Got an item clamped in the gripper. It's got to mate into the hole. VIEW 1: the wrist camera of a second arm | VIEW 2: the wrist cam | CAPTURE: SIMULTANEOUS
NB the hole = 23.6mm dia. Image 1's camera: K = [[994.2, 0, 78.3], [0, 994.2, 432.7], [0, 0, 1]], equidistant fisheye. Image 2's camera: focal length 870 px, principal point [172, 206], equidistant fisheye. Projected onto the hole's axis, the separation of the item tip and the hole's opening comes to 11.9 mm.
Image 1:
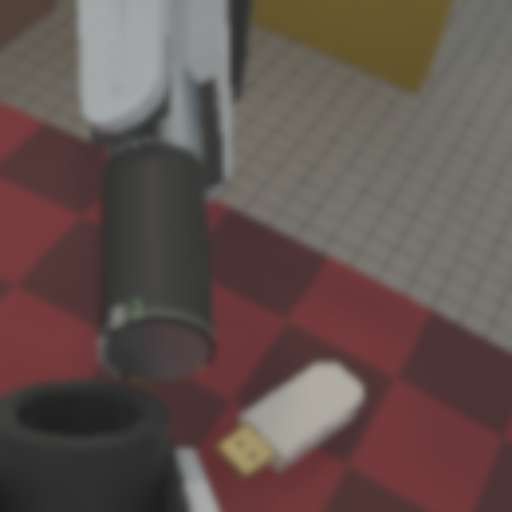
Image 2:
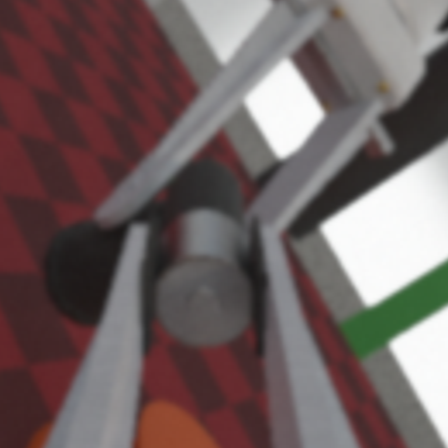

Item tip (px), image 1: [156, 353]
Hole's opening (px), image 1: [78, 409]
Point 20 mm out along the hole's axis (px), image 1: [78, 304]
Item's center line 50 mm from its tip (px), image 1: [153, 154]
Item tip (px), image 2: [204, 194]
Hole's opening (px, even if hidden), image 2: [197, 246]
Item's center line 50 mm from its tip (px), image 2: [203, 264]
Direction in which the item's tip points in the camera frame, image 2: [0.04, -0.33, 0.94]
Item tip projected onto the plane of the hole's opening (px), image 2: [176, 203]
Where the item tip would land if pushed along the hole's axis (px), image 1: [154, 415]
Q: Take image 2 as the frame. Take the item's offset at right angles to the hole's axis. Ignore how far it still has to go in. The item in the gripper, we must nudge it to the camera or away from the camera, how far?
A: Away from the camera, 3.3 mm.
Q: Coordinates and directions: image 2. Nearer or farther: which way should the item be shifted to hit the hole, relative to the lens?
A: Farther
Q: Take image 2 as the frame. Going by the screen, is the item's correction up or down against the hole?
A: The correction is down on the screen.
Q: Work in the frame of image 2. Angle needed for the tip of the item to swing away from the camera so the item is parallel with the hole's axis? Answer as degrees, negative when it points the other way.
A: -50
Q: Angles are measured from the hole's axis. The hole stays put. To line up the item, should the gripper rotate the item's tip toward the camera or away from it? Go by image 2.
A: Rotate the tip 50° toward the camera.
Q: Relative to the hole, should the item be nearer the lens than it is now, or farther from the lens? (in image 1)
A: Farther
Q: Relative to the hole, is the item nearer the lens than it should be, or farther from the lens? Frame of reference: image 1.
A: Nearer
